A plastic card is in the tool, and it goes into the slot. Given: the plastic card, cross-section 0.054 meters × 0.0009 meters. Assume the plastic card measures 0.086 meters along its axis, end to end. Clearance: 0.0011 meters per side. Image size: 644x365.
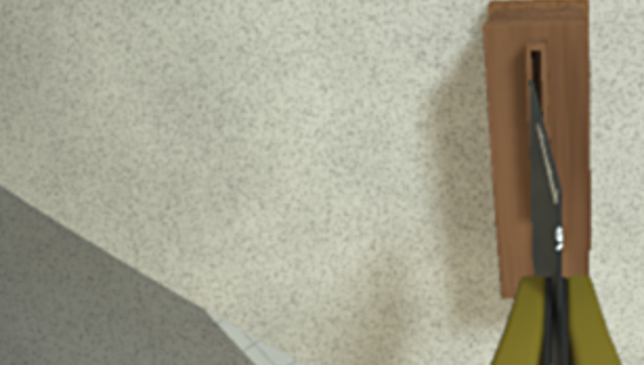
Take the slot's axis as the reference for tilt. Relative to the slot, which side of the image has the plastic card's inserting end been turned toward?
Left
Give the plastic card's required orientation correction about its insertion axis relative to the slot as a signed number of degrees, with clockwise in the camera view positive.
-2°
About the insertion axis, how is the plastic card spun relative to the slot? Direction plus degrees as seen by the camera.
CW 2°
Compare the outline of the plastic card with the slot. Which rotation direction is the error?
Clockwise
